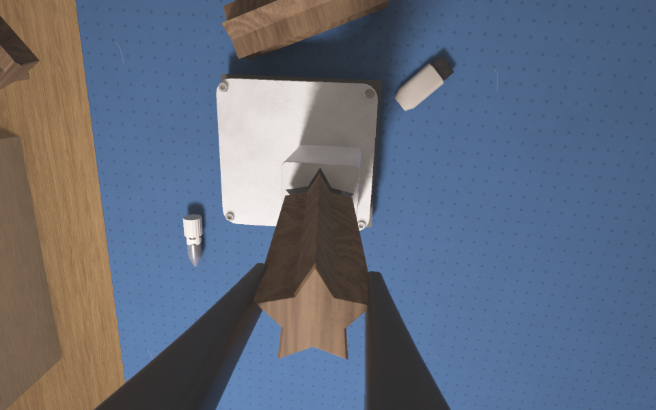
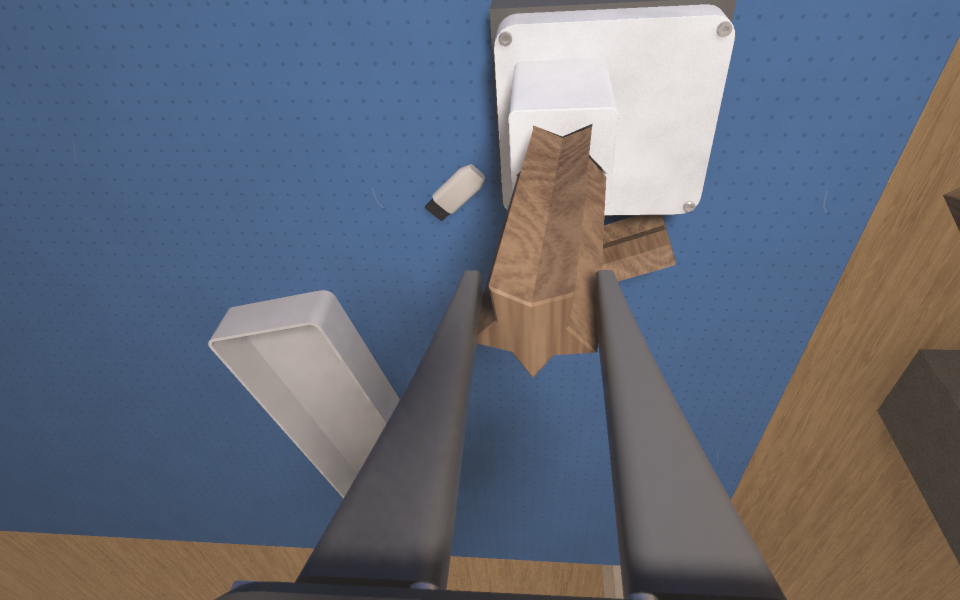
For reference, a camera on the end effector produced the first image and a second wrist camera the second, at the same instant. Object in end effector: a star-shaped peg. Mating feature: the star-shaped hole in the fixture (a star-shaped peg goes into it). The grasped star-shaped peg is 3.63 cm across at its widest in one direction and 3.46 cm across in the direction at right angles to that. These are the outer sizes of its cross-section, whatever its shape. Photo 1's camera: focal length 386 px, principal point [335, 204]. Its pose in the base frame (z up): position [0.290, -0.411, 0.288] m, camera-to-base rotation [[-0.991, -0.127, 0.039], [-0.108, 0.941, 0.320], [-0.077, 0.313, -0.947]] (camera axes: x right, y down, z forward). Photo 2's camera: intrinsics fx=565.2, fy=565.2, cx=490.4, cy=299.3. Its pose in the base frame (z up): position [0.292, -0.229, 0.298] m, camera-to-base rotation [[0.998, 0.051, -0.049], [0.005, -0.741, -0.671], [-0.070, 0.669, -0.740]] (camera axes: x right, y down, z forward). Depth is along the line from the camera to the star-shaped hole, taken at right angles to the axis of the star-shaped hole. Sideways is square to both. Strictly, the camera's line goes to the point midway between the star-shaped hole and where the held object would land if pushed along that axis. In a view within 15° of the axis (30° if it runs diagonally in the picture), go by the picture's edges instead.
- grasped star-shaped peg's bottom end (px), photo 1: [318, 206]
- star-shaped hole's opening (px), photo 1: [319, 202]
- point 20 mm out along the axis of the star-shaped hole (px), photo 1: [314, 214]
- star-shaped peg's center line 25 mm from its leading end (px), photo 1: [317, 223]
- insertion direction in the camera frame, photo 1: [0.08, -0.31, 0.95]
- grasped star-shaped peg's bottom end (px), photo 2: [562, 161]
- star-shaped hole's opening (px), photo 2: [561, 161]
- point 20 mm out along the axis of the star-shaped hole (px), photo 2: [562, 186]
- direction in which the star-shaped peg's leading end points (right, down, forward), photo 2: [0.18, -0.65, 0.74]
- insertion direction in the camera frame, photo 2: [0.07, -0.67, 0.74]
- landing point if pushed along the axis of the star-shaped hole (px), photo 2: [561, 158]
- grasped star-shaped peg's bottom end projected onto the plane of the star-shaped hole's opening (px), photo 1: [319, 204]
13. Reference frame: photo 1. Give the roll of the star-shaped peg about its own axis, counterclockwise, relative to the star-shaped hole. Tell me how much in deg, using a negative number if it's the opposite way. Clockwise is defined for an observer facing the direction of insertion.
0
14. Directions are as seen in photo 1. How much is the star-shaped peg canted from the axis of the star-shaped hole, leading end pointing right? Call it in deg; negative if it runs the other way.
-6
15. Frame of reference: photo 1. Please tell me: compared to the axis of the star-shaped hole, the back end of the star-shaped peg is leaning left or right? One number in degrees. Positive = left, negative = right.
-6
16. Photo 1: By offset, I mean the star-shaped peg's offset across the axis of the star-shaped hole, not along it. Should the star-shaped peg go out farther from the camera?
No
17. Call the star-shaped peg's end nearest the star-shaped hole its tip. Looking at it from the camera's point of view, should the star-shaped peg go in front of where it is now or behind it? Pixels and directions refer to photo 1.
front
